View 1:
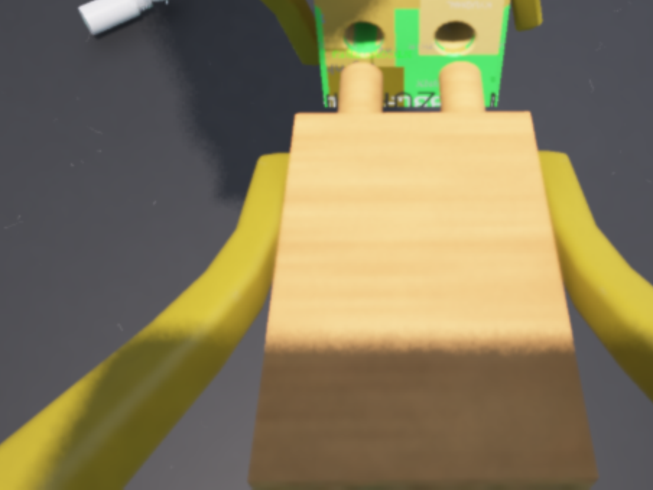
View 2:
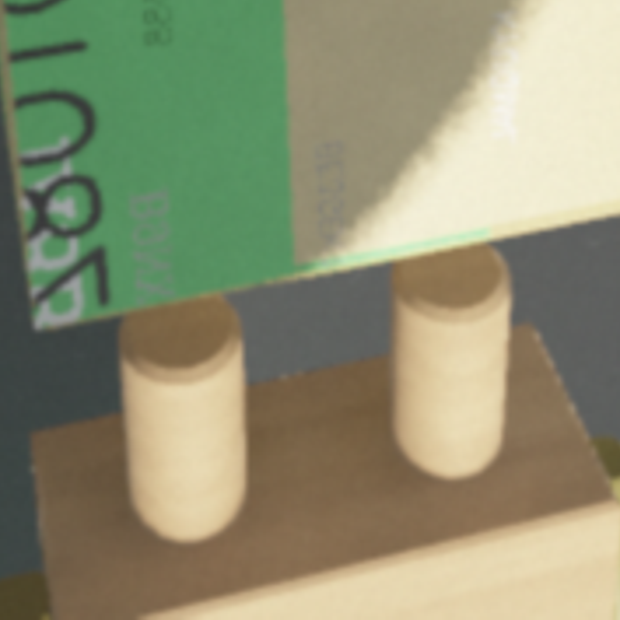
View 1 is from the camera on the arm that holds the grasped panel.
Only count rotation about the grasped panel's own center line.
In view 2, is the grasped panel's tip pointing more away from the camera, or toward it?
Toward

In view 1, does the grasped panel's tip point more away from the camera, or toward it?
Away
